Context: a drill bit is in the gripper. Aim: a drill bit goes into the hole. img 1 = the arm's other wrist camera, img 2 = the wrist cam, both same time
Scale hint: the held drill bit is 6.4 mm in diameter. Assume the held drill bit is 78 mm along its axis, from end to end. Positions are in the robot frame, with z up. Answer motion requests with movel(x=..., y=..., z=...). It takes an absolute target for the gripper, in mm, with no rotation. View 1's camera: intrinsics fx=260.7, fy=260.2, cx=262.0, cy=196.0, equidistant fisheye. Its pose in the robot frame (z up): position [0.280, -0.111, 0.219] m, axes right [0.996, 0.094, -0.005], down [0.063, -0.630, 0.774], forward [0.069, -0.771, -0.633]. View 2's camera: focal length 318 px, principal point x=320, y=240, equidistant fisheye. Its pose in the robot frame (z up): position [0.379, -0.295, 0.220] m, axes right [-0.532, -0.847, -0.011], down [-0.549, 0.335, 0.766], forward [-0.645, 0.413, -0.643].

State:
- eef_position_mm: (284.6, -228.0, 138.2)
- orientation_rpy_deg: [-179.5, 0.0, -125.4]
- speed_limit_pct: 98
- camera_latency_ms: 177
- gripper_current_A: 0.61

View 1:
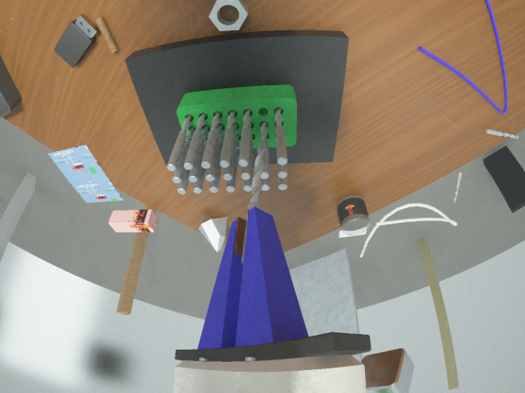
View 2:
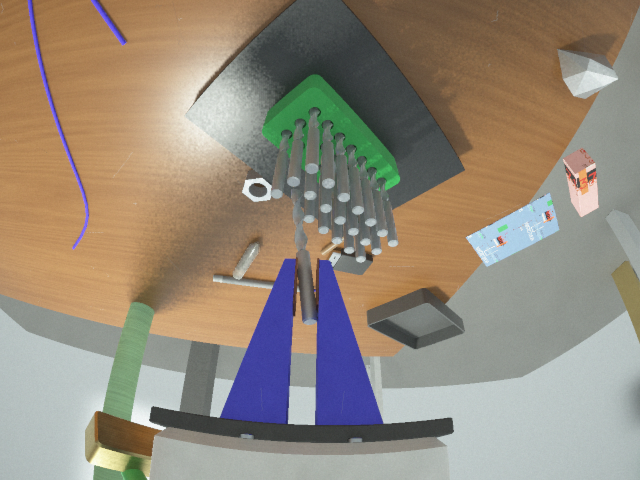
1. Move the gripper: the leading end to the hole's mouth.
movel(x=285.5, y=-227.7, z=93.3)
